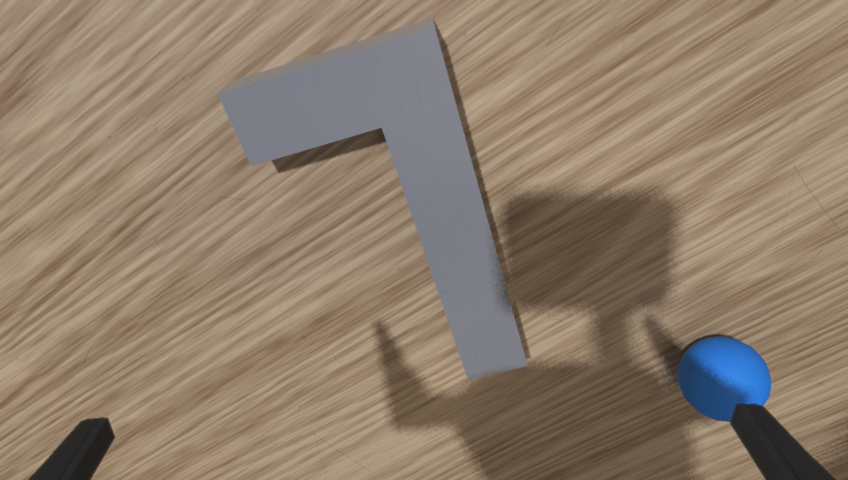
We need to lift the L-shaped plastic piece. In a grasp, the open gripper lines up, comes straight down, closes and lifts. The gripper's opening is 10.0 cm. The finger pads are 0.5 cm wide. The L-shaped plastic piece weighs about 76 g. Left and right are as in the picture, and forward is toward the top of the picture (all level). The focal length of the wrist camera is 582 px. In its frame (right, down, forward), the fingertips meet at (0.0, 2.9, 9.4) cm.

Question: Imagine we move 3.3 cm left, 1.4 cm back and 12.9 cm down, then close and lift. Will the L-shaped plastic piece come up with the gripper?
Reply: No.

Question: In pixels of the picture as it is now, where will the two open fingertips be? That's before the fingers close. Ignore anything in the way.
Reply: (192, 188) and (464, 183)

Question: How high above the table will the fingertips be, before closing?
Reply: 0.4 cm
